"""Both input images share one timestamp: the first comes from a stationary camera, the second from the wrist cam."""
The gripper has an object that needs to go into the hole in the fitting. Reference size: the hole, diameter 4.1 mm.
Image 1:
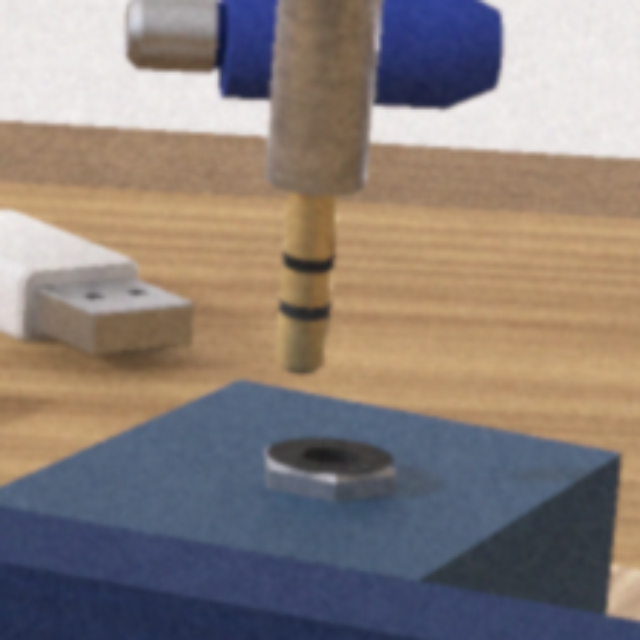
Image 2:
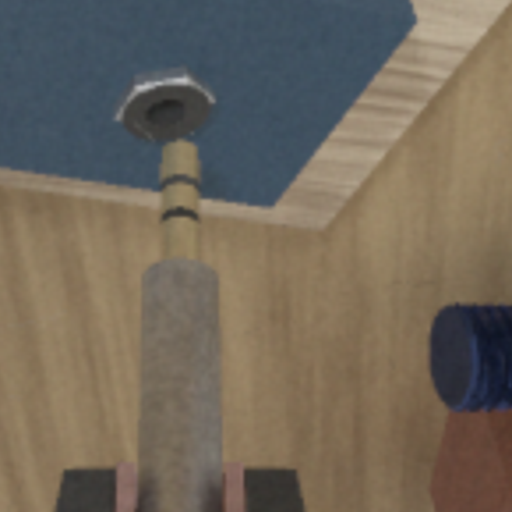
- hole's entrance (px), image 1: [330, 456]
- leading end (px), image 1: [300, 366]
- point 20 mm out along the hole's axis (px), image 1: [350, 174]
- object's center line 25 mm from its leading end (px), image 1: [328, 23]
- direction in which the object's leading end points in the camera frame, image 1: [-0.10, 0.91, 0.40]
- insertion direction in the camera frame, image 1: [-0.08, 0.97, 0.25]
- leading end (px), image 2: [180, 147]
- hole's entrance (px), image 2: [166, 112]
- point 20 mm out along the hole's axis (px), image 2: [200, 291]
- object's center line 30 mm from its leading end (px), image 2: [180, 456]
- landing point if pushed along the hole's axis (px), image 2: [170, 95]
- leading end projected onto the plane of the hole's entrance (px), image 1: [294, 452]
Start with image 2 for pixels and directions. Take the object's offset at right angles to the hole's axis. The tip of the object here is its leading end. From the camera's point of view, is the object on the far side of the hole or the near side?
The near side
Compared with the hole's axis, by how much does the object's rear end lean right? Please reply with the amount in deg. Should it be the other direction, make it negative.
-9
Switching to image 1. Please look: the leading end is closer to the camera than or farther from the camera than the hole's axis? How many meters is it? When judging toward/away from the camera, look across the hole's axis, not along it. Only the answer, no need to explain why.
farther, 0.0003 m
